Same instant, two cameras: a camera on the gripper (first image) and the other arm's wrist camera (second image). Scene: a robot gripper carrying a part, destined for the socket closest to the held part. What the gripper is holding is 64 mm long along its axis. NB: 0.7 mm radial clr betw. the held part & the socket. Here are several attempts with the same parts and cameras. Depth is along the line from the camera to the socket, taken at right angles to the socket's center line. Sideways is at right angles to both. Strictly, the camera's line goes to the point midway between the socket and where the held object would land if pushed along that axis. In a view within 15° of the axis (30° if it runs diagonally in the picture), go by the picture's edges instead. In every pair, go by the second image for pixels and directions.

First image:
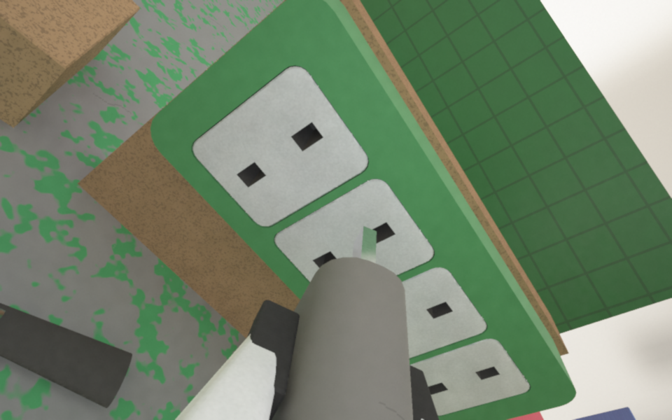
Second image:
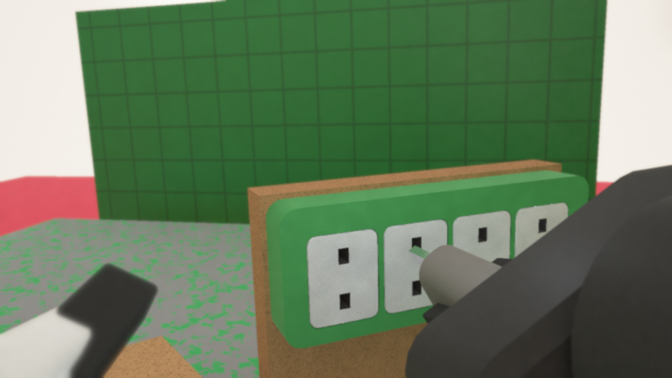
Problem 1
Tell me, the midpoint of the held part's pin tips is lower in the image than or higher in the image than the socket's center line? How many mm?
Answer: 0 mm
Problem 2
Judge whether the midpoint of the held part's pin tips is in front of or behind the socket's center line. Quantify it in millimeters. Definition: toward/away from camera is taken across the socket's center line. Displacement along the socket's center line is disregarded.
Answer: In front, 4 mm
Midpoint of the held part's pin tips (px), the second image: (424, 270)
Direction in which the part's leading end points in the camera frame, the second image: [-0.40, -0.17, 0.90]
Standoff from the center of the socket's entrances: 12 mm

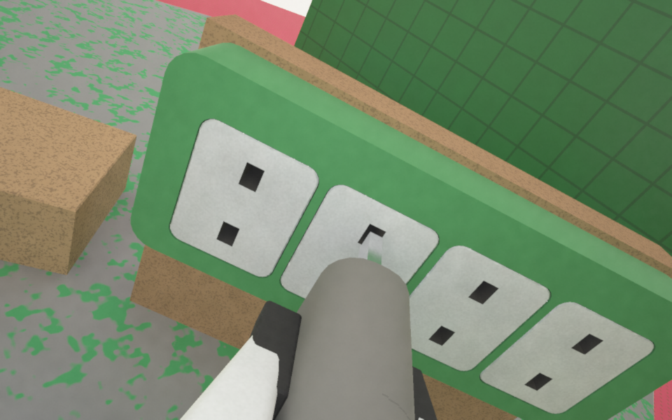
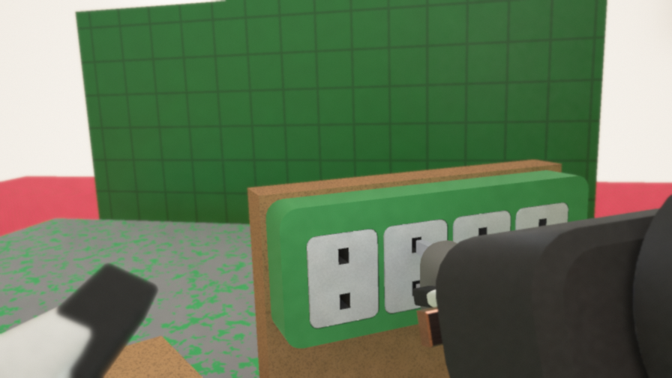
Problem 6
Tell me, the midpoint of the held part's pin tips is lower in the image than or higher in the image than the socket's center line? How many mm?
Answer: 0 mm
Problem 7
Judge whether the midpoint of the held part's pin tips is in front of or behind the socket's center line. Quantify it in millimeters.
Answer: 0 mm
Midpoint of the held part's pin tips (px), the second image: (419, 268)
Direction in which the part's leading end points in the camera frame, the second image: [-0.37, -0.17, 0.91]
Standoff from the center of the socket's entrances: 2 mm

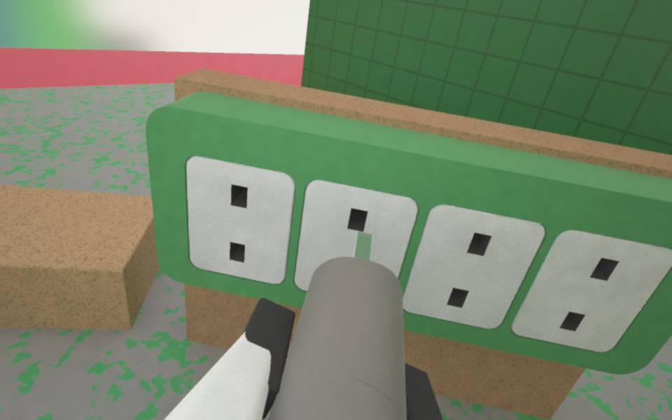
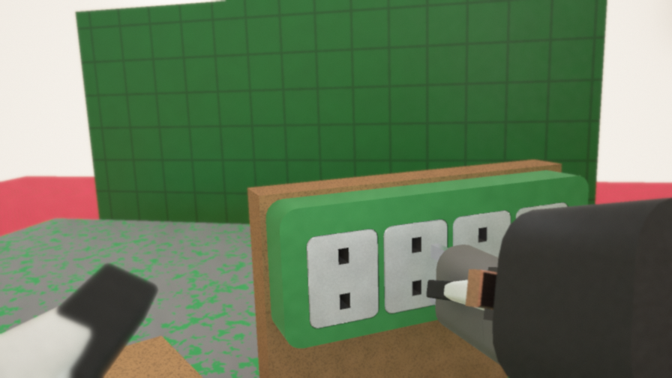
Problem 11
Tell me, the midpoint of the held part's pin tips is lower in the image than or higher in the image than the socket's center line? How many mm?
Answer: Higher, 1 mm
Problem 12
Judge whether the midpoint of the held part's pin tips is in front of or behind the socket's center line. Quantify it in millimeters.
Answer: Behind, 2 mm
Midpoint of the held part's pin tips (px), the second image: (433, 272)
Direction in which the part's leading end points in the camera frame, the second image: [-0.37, -0.17, 0.91]
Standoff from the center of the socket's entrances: 12 mm

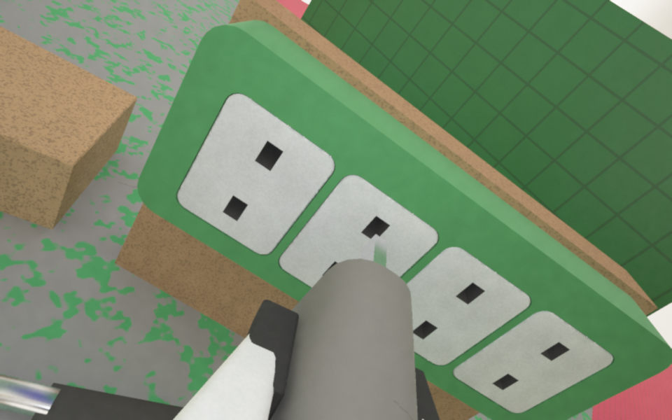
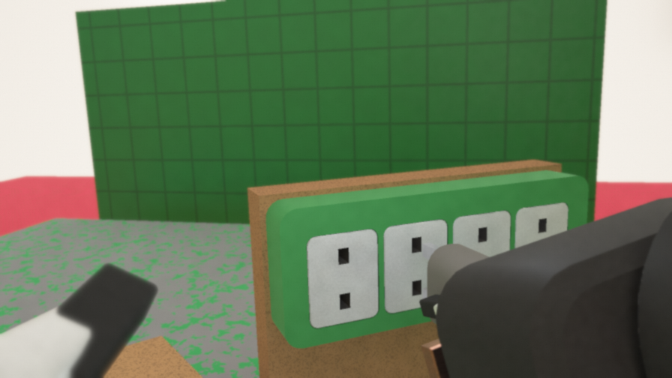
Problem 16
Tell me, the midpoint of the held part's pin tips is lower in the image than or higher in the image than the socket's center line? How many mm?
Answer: 0 mm
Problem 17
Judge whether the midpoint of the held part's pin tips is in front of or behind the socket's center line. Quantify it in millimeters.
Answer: 0 mm
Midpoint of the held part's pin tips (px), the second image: (425, 271)
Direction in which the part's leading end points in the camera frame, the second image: [-0.37, -0.16, 0.91]
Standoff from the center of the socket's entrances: 8 mm

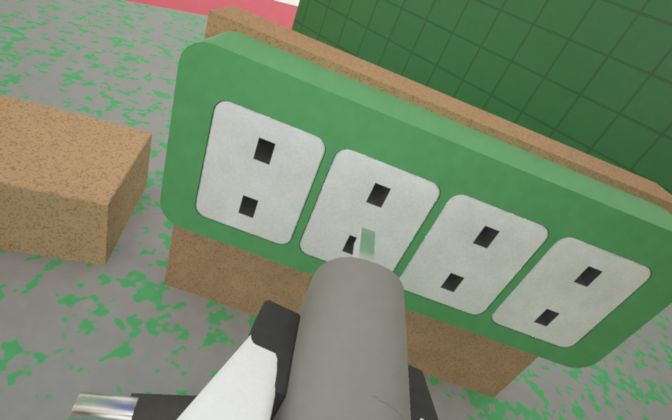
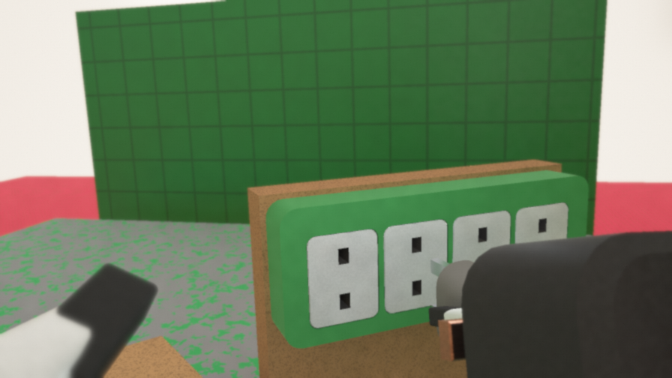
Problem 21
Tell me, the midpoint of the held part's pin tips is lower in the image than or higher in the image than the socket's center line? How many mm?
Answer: Lower, 4 mm
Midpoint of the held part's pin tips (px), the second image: (434, 287)
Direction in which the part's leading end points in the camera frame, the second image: [-0.37, -0.17, 0.91]
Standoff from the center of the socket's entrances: 19 mm

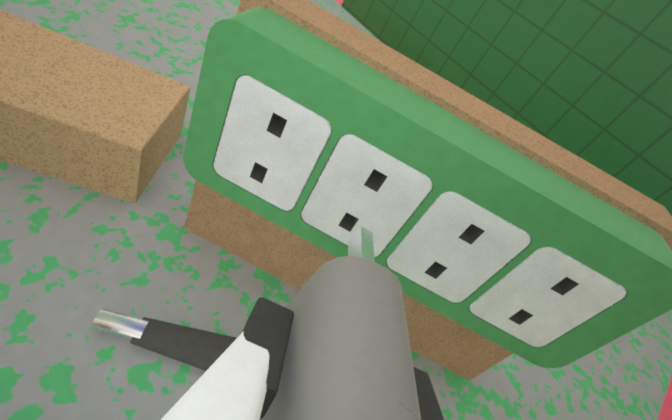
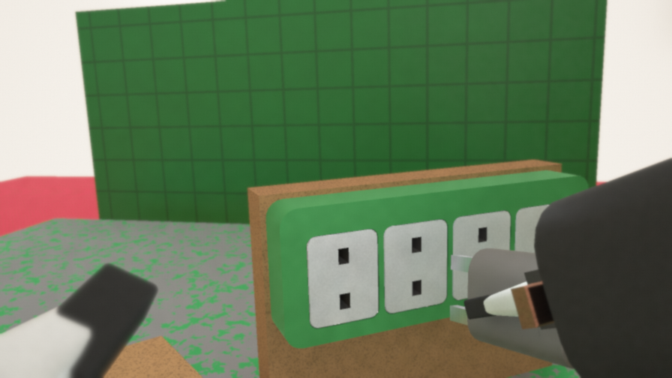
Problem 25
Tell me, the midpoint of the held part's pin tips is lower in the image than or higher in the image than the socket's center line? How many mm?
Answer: 0 mm
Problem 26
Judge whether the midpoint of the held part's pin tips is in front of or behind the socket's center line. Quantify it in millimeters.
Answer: 0 mm
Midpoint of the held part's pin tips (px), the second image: (453, 287)
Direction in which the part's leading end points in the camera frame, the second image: [-0.52, 0.00, 0.85]
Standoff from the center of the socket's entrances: 31 mm
